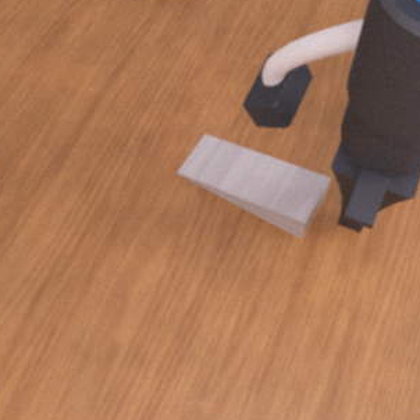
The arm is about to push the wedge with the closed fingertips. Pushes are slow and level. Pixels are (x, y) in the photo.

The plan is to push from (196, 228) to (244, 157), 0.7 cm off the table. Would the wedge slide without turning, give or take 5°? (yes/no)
no
